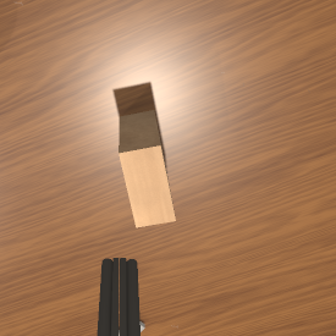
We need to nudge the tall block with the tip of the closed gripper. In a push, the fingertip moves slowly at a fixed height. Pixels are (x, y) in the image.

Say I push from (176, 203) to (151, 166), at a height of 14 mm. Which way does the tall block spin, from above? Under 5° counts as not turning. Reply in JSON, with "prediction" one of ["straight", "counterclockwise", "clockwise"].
{"prediction": "straight"}
